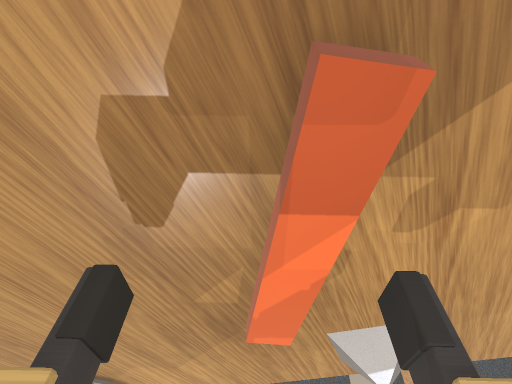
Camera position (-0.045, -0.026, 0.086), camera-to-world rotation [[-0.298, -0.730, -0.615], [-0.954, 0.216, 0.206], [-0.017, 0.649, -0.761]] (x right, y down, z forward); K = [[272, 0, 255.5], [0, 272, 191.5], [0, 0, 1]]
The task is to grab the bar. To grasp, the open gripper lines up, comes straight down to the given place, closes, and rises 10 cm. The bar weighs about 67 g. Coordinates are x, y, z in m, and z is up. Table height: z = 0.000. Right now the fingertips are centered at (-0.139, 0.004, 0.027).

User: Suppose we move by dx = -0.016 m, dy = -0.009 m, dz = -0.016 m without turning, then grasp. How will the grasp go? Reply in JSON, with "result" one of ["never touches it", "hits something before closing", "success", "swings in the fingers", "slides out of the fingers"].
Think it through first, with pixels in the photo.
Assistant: Open fingertips: (176, 266) and (393, 270)
Their height above the table: 0.011 m
Way in: clear.
The fingers overlap it by 0.003 m from their tips.
Width at the pads: 0.031 m
Once gripped, the pads press on it about 5° from head-on.
Weight: about 67 g
Center of mass: (296, 255), 0.006 m horizontally from the middle of where it's gripped
The pads can hold that.
Answer: {"result": "success"}
